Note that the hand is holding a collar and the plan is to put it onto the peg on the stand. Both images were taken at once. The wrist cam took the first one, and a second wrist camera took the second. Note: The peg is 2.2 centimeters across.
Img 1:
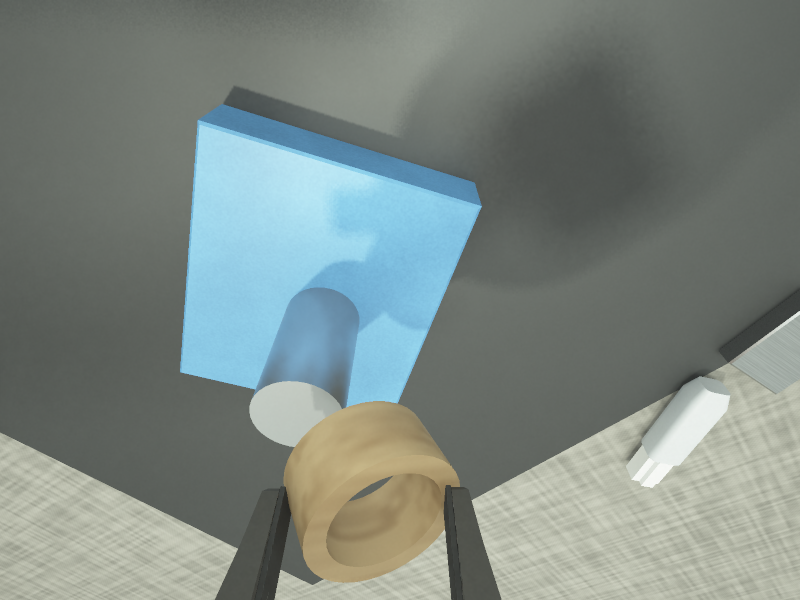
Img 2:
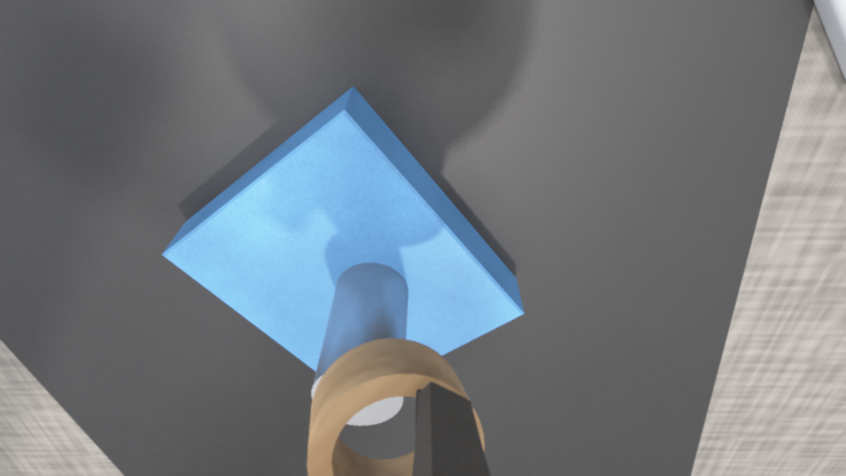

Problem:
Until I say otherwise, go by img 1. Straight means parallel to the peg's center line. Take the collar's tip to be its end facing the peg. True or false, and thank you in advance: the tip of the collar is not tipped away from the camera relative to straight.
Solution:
False

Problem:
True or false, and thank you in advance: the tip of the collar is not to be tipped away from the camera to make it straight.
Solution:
True

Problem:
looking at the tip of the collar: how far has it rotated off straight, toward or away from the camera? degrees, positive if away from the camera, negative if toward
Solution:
+10°

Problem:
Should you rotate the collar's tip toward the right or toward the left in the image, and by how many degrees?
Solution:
Toward the right, 23°

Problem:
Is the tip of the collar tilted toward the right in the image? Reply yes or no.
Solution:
no

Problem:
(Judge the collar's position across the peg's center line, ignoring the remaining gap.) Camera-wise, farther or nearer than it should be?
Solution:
Nearer

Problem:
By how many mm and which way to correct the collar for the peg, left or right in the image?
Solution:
15 mm left
